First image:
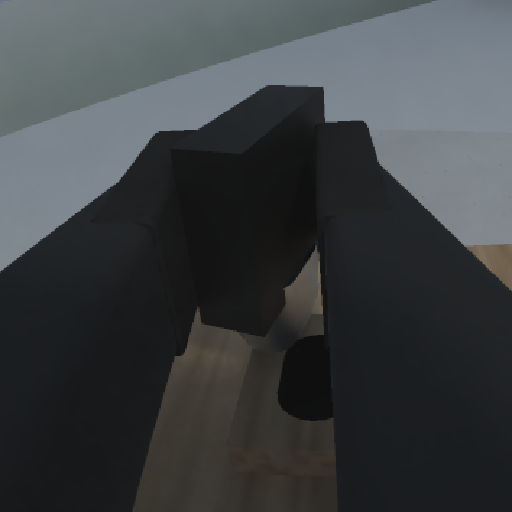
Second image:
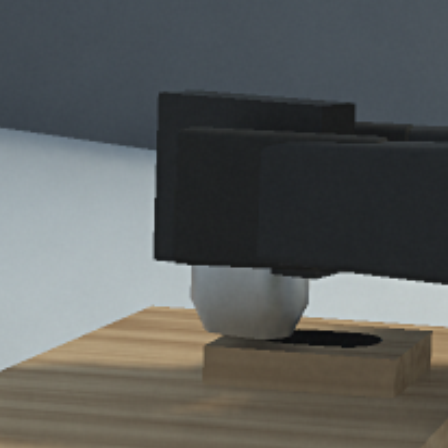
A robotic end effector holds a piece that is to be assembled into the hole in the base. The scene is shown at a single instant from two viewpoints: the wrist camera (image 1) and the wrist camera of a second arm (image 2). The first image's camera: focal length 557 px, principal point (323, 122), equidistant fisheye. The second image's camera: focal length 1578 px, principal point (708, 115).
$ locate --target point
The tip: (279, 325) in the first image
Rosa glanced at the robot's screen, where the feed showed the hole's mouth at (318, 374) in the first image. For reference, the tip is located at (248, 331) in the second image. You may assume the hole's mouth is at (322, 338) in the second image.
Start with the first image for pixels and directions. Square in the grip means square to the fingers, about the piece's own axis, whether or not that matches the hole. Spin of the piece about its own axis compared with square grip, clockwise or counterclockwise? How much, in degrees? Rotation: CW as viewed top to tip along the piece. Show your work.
Across its tip, its midline runs from (256, 320) to (303, 329)
Square in the fingers, that would run from (254, 326) to (304, 324)
So it's rolled about 20° clockwise
Answer: clockwise, 20°
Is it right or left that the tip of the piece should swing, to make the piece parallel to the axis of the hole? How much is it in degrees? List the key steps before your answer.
Tip at (279, 325)
30 mm back along its center line: (262, 169)
If it were straight, that would be at (262, 169)
The difference has a component of 0.0 px right
At about 6.62 px/mm, that's 0.0 / 6.62 = 0.0 mm
Its top leans asin(0.0 / 30) = 0° that way
Answer: 0°
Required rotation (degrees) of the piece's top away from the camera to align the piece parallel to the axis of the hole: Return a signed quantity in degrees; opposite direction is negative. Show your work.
Tip at (279, 325)
30 mm back along its center line: (262, 169)
If it were straight, that would be at (262, 169)
The difference has a component of 0.0 px away from the camera
At about 2.57 px/mm, that's 0.0 / 2.57 = 0.0 mm
Its top leans asin(0.0 / 30) = 0° that way
Answer: 0
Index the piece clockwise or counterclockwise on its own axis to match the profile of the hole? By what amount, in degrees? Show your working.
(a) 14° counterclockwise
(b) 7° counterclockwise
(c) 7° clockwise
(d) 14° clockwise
Across its tip, its midline runs from (256, 320) to (303, 329)
Matched to the hole, that would run from (254, 324) to (304, 325)
So it's rolled about 14° clockwise
Answer: a
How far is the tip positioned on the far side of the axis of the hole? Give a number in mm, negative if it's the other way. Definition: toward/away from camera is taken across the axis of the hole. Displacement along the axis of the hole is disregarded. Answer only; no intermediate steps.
+11.4
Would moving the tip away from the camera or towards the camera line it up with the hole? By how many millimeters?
towards, 11.4 mm
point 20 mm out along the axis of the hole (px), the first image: (310, 274)
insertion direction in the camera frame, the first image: [0.05, 0.95, 0.32]
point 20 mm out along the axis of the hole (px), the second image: (327, 222)
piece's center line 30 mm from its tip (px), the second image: (255, 152)
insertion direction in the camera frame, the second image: [-0.06, 1.00, 0.07]
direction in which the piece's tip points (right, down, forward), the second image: [-0.06, 1.00, 0.07]
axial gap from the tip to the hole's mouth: 2.0 mm
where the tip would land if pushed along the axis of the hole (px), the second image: (248, 342)
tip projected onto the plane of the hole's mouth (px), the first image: (280, 333)
